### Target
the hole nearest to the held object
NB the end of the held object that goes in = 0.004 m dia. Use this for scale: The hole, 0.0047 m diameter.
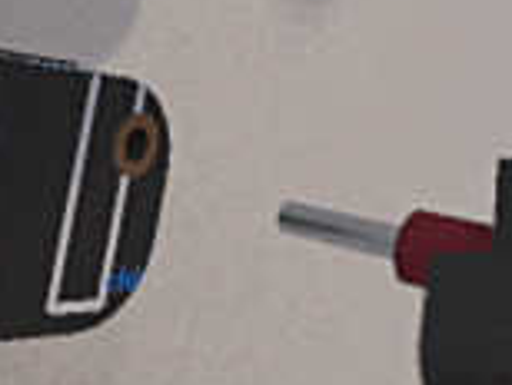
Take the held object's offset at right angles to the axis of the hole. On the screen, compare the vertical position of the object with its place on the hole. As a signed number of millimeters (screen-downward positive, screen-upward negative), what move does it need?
-4.7 mm
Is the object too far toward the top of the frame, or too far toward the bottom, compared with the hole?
Too far toward the bottom
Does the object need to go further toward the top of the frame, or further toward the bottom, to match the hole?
Further toward the top
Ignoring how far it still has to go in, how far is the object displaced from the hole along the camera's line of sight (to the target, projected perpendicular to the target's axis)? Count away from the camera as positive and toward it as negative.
-4.1 mm
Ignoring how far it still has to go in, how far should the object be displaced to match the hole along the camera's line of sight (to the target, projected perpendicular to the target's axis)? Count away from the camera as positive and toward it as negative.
+4.1 mm
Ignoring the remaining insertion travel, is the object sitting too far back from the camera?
No.
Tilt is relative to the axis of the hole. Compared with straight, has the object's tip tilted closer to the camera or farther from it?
Farther from the camera.
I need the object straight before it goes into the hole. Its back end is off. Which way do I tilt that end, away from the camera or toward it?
Away from the camera.
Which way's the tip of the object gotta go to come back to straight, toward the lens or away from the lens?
Toward
